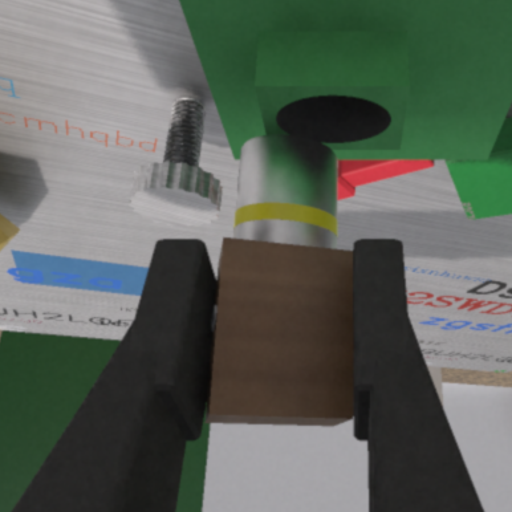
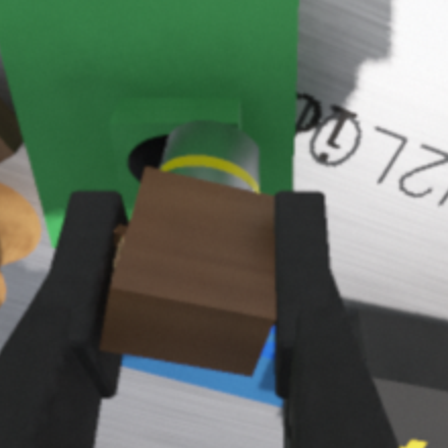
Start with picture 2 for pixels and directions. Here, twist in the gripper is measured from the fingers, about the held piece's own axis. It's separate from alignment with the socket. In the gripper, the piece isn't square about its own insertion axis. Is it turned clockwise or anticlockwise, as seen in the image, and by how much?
clockwise, 16°
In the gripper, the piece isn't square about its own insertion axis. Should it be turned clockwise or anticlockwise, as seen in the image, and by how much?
anticlockwise, 16°
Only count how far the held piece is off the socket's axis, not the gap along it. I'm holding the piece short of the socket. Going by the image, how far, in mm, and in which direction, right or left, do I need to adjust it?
5 mm, left
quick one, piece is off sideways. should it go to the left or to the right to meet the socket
to the left
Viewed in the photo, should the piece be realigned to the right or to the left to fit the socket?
Left
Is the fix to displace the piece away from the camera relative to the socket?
Yes
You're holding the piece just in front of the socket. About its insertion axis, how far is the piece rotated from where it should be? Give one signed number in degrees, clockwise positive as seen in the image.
+16°
